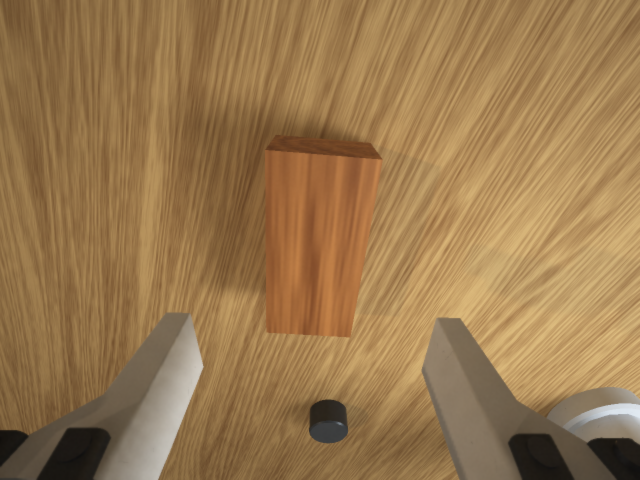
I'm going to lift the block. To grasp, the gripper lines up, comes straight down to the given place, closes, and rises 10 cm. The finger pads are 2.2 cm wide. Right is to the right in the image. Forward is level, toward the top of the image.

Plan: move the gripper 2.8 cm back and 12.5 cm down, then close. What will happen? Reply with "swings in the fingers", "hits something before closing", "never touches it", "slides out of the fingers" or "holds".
holds
